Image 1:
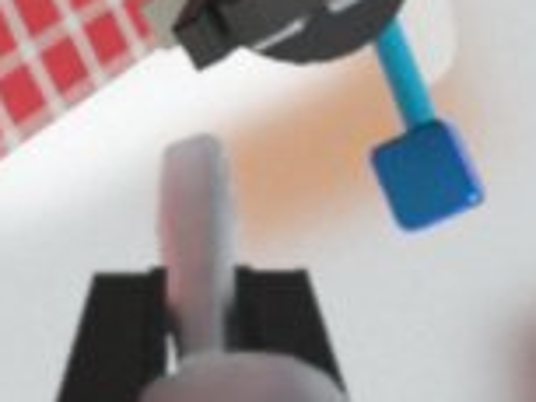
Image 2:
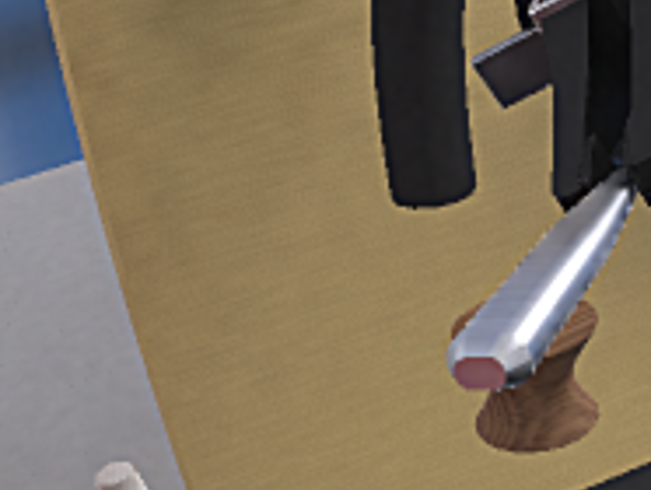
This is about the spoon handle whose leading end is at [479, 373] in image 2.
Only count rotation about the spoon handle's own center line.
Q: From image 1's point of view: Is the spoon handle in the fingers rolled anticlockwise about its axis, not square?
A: Yes
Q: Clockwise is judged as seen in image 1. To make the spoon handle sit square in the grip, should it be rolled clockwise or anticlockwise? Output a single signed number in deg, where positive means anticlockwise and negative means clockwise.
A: -17.9
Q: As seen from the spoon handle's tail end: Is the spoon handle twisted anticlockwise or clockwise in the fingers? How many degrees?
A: Anticlockwise, 17.9°
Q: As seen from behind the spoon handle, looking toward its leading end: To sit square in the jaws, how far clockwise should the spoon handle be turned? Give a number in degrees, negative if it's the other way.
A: 17.9
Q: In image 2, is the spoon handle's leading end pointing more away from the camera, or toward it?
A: Toward
